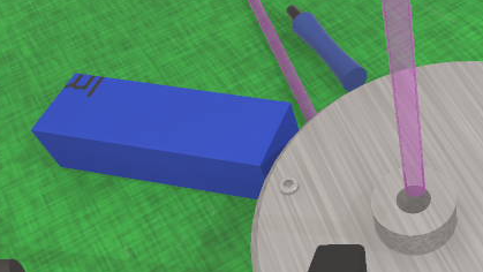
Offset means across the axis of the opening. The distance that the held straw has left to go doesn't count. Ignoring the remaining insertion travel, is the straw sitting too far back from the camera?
No.

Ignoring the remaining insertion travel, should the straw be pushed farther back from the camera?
Yes.

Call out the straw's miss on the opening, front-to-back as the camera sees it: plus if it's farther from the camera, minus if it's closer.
-5.2 mm
